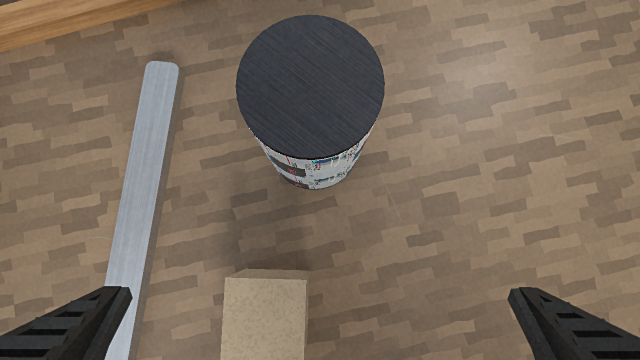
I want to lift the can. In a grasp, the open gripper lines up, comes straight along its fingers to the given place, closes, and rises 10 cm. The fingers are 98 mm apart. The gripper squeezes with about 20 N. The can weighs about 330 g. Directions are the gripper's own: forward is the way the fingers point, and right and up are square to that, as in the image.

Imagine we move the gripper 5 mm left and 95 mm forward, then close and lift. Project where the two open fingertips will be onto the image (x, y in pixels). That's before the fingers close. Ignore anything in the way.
(202, 131) and (418, 132)

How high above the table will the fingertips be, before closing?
115 mm

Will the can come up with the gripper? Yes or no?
No
